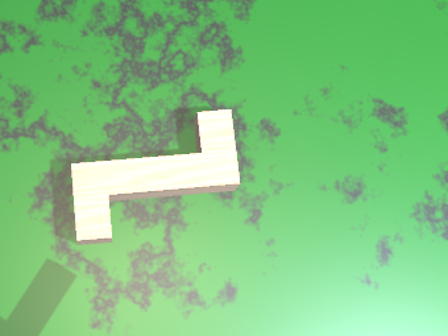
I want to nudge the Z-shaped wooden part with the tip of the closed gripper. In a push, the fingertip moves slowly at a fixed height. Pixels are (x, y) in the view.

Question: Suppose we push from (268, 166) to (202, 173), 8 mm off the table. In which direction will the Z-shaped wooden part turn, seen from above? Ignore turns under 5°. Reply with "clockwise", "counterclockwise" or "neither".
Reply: neither
